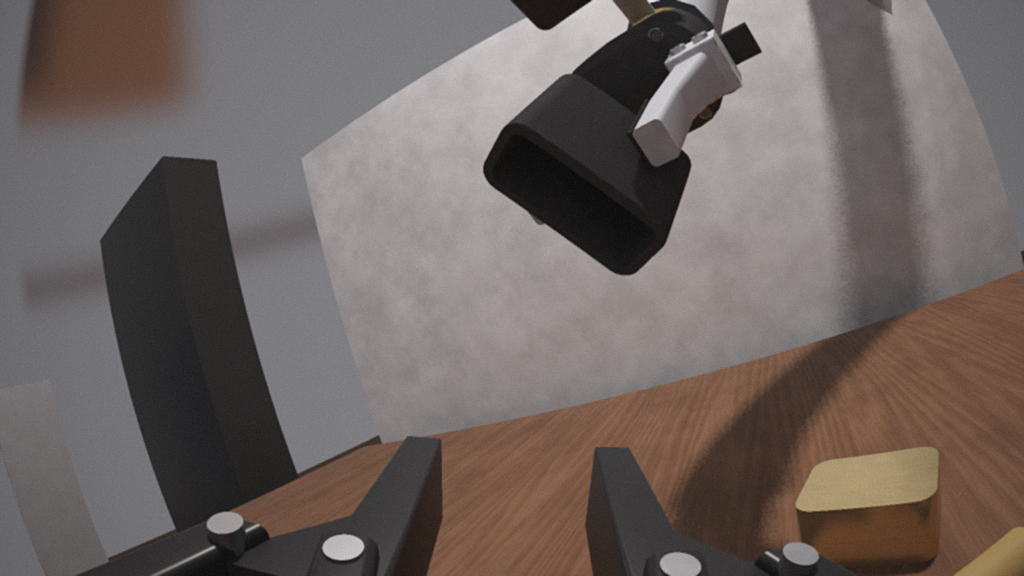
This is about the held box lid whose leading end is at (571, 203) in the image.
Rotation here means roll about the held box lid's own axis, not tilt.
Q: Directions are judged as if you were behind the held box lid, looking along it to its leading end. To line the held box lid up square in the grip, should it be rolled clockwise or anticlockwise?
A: Anticlockwise

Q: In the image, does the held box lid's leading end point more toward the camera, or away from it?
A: Toward
